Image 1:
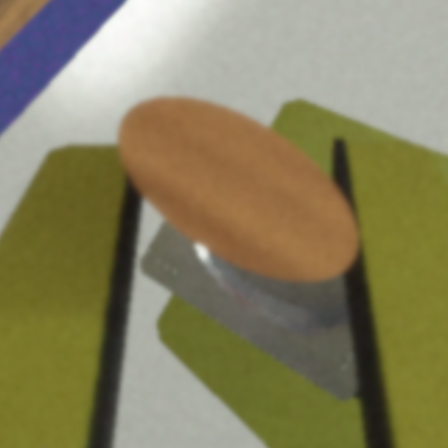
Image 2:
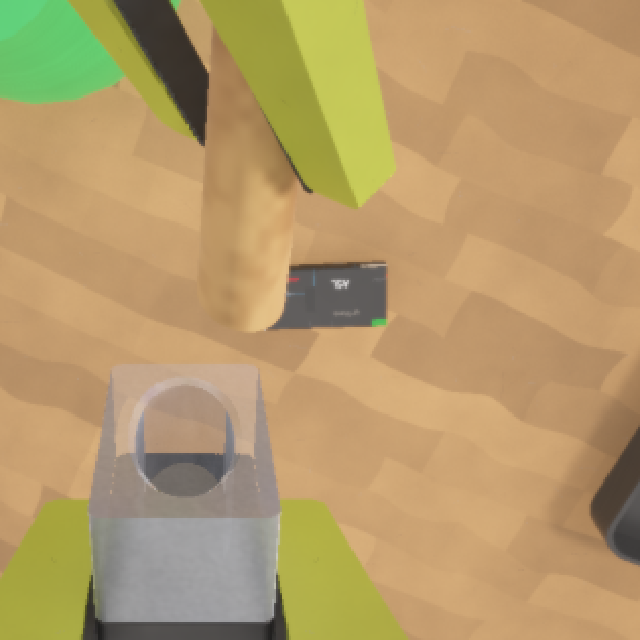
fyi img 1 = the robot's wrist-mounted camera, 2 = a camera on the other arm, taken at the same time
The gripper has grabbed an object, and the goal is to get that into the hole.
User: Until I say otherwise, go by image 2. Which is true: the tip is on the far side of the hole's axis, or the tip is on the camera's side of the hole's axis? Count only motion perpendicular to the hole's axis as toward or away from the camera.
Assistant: Far side
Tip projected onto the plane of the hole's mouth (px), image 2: (237,384)
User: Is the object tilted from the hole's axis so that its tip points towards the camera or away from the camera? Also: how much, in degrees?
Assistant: Towards, 1 degree
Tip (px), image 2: (240,291)
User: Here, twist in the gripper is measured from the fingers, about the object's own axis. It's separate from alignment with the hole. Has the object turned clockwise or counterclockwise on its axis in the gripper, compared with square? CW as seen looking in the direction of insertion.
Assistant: Clockwise
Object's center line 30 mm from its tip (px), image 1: (237,185)
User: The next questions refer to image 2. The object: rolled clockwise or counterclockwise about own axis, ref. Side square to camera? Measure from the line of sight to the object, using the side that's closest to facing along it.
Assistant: Counterclockwise
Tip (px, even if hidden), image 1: (237,178)
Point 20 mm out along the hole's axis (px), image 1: (286,294)
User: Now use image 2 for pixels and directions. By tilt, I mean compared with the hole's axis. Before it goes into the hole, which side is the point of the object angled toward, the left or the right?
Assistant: It's angled toward the left.
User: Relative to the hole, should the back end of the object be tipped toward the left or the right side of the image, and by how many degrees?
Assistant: Toward the left side, 3 degrees
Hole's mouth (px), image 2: (184,429)
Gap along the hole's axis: 11.5 mm
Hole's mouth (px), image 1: (281,263)
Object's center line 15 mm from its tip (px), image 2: (252,152)
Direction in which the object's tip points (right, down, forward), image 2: [-0.05, 0.90, 0.44]
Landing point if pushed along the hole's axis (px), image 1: (239,172)
